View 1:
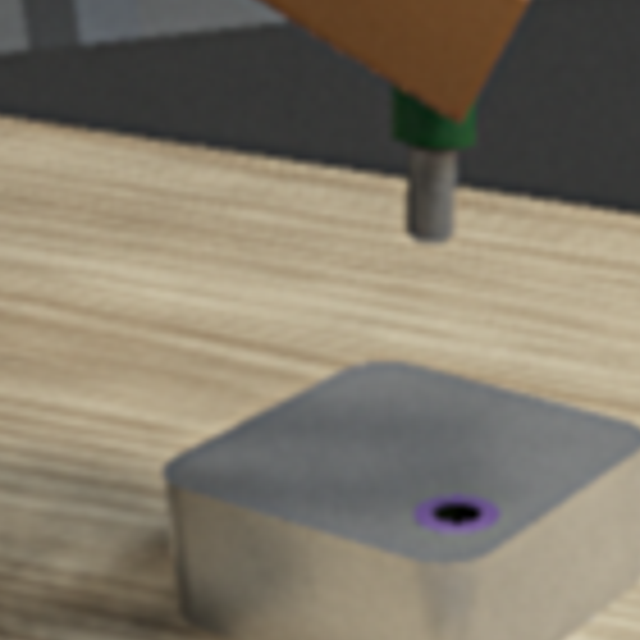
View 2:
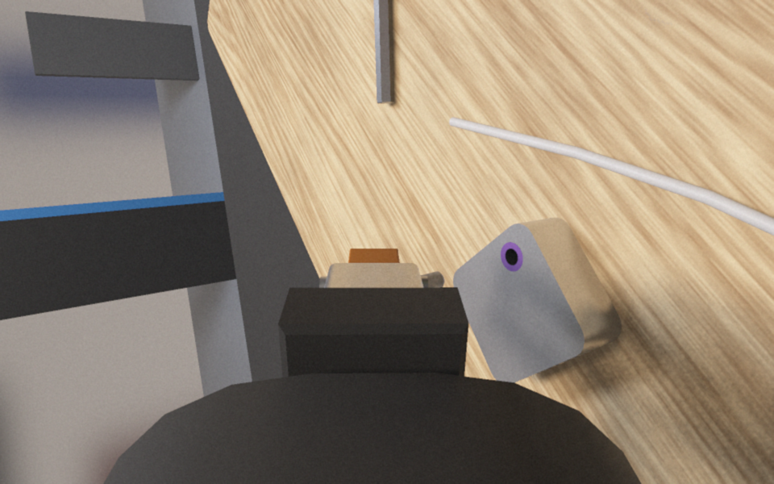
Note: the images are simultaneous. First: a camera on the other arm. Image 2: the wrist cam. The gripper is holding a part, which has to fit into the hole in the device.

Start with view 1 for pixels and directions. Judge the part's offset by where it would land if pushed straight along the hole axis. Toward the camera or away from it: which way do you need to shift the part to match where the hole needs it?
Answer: Toward
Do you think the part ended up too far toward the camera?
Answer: No
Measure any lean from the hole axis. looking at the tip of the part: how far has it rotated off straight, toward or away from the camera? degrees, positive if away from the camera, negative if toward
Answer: -5°
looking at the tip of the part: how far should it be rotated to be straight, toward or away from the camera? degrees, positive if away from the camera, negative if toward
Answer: +5°
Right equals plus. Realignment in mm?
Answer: 2.1 mm
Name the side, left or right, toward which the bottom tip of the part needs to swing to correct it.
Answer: right
